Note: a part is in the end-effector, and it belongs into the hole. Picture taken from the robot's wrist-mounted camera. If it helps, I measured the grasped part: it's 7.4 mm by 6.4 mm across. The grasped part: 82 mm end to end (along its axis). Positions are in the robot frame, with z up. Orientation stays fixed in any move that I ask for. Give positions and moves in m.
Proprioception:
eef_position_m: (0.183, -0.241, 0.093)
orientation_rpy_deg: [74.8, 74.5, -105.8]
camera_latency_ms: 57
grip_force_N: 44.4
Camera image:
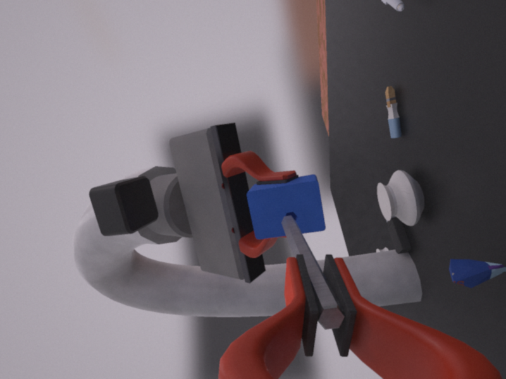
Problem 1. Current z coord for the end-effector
0.093 m
